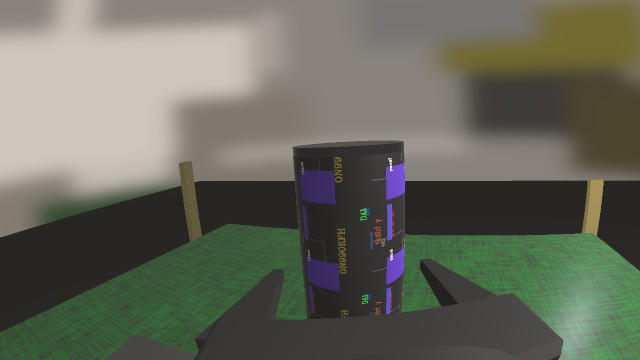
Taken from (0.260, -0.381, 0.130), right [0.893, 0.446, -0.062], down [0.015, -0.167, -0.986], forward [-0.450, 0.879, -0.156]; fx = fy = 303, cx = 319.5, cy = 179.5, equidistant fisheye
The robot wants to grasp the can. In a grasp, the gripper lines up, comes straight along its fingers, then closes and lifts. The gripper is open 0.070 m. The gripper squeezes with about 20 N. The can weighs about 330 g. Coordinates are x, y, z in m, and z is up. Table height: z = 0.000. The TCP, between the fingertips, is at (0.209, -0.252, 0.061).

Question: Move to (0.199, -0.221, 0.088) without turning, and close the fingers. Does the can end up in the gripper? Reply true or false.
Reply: true

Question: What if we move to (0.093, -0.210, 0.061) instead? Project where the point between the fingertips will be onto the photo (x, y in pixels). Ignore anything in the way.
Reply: (235, 225)

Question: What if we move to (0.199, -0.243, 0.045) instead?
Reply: (341, 285)

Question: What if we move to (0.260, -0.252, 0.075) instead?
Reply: (457, 253)

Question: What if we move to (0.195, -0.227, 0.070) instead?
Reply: (343, 235)

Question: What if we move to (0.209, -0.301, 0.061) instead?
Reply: (305, 324)

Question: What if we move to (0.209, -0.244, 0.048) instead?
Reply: (358, 285)

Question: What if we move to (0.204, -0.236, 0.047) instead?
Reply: (355, 279)

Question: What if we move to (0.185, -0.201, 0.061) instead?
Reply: (346, 233)
